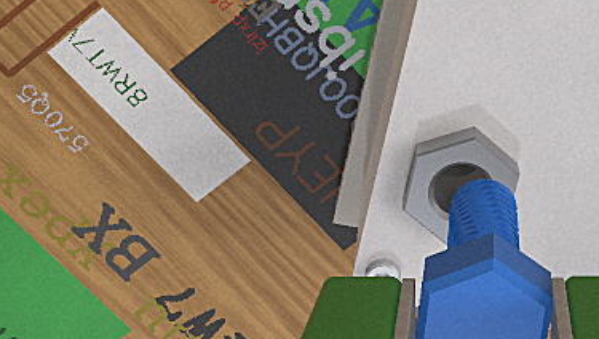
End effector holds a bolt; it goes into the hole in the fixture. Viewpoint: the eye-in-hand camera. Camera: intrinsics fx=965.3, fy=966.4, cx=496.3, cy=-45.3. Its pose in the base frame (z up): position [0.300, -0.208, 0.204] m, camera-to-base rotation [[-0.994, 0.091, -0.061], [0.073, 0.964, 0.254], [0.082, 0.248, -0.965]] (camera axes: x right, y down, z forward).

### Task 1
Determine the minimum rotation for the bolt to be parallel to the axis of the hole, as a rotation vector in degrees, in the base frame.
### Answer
[-1, -4, 0]
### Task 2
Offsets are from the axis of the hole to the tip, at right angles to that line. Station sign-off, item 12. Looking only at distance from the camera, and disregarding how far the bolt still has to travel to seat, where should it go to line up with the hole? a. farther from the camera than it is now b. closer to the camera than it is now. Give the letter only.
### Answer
a
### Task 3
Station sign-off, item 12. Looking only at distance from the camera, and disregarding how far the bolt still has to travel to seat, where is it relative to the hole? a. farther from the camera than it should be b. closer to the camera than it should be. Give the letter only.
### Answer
b
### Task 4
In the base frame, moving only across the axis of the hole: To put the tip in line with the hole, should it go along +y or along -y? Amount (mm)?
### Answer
+y, 13 mm
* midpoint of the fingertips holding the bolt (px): (483, 310)
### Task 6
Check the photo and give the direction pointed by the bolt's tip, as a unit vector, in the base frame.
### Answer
[-0.07, 0.02, -1.00]
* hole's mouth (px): (461, 192)
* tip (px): (483, 207)
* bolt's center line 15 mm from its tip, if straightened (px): (491, 264)
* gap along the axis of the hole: 29 mm
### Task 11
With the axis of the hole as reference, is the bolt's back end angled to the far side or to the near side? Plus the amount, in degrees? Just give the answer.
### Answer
near side, 1°
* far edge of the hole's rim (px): (464, 218)
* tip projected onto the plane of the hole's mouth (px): (472, 125)
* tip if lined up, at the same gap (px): (470, 287)
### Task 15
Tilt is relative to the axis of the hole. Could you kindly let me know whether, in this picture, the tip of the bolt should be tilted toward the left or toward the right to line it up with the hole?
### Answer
The tip should be tilted toward the left.
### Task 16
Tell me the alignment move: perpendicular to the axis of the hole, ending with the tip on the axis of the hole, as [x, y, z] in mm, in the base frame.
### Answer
[2.9, 12.9, 0.0]
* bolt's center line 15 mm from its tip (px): (483, 263)
